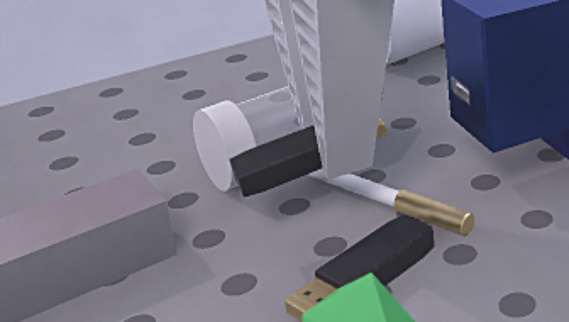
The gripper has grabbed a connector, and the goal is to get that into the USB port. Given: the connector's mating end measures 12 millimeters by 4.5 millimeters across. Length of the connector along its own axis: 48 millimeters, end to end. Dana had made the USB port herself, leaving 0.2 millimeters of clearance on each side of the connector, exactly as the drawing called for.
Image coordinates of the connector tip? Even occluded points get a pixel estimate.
[379, 122]
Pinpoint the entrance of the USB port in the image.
[460, 90]
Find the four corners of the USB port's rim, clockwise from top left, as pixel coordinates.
[452, 78], [468, 90], [469, 103], [453, 91]
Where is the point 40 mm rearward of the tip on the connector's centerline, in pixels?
[261, 168]
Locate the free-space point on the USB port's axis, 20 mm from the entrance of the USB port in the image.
[406, 105]
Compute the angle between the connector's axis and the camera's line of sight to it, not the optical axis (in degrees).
77°
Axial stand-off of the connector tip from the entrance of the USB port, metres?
0.0293 m
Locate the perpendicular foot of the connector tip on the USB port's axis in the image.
[380, 113]
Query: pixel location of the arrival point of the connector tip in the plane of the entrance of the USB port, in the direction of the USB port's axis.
[458, 99]
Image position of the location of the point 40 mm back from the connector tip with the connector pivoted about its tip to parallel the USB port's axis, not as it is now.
[259, 156]
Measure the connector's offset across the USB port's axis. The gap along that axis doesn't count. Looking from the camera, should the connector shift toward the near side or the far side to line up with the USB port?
Near side
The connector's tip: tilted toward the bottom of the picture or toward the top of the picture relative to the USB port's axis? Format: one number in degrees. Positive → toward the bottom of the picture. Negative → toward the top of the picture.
-5
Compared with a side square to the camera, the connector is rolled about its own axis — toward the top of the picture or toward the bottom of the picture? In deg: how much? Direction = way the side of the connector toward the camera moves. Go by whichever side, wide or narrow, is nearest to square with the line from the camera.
Down, 30°
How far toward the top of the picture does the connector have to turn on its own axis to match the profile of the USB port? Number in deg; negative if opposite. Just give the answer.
1
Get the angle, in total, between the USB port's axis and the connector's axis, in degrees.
6°
